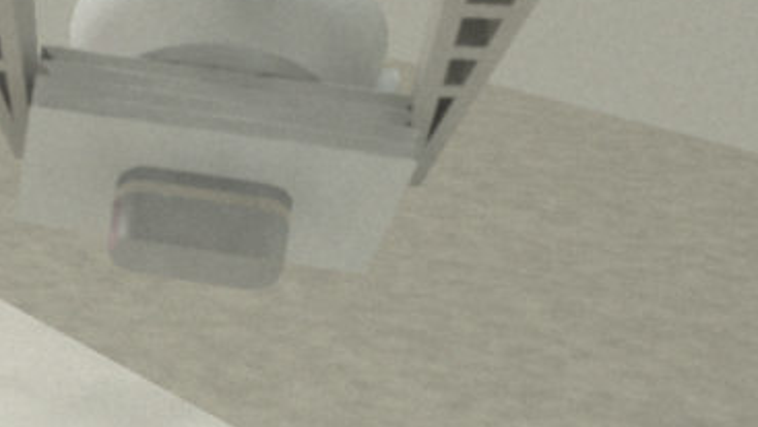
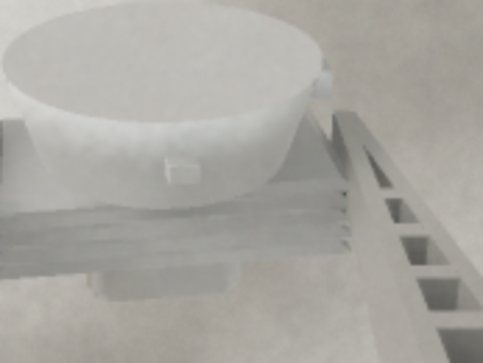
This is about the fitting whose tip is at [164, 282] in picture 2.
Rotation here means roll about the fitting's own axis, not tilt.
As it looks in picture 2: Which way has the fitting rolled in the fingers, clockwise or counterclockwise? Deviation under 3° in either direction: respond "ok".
counterclockwise
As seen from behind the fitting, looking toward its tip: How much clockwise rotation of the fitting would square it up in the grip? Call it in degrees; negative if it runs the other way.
+8
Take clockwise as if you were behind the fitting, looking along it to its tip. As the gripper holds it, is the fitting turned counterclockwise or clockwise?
counterclockwise
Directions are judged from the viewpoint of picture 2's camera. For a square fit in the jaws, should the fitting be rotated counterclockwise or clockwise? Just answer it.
clockwise
